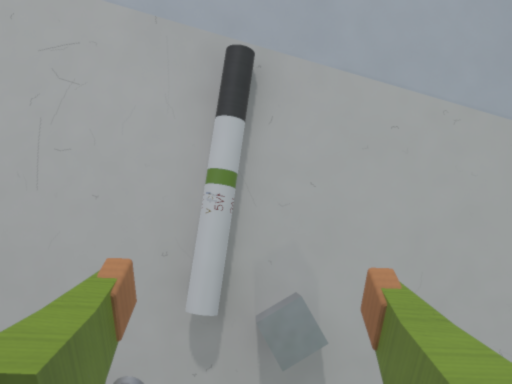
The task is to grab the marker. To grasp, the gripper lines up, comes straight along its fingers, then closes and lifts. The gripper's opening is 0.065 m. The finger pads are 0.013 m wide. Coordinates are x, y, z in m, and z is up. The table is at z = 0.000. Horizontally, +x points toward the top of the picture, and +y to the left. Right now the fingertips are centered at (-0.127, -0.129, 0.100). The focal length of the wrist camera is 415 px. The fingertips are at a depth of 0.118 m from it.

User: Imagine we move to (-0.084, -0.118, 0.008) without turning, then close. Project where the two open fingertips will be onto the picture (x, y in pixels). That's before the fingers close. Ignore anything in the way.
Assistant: (167, 187) and (292, 191)

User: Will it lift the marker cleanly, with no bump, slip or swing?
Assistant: Yes.
